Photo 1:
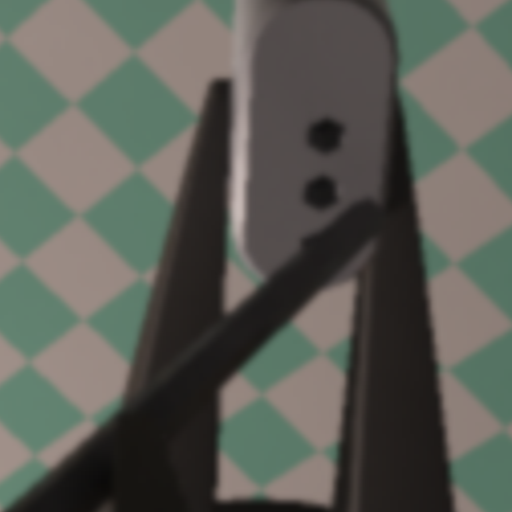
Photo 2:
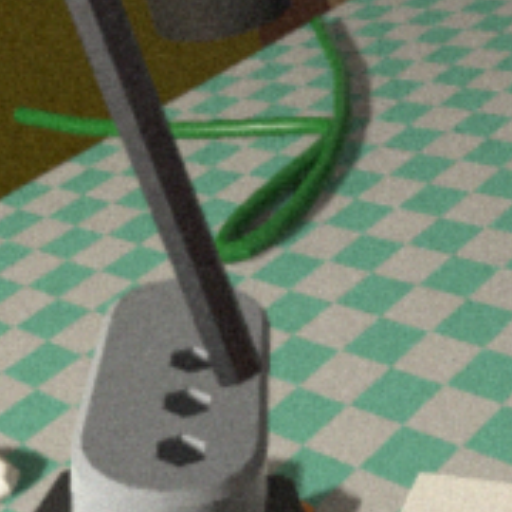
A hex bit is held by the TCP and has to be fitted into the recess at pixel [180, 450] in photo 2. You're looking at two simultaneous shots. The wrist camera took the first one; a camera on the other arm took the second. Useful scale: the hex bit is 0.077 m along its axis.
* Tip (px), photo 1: [368, 215]
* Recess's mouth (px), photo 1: [317, 248]
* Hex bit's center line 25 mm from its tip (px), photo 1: [283, 294]
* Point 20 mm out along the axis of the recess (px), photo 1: [336, 371]
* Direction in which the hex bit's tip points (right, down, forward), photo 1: [0.30, -0.19, 0.94]
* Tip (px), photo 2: [242, 377]
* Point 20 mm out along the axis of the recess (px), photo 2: [183, 202]
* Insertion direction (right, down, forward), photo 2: [-0.07, 0.89, 0.46]
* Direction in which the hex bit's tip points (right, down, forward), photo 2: [0.33, 0.91, 0.23]
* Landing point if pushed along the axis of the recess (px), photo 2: [240, 409]
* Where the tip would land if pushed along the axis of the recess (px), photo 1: [365, 199]
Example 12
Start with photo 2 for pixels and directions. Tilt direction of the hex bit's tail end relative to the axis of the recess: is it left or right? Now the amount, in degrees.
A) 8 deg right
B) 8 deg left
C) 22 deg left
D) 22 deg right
C
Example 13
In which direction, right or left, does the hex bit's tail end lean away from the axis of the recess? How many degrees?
22 deg left
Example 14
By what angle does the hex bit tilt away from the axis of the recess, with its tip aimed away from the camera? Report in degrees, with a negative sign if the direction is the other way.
-15
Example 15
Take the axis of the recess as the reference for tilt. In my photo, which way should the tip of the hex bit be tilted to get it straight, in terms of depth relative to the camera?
Away from the camera
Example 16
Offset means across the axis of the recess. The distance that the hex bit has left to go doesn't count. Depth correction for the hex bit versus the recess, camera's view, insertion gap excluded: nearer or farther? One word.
nearer
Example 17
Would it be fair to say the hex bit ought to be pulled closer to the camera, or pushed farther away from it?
pulled
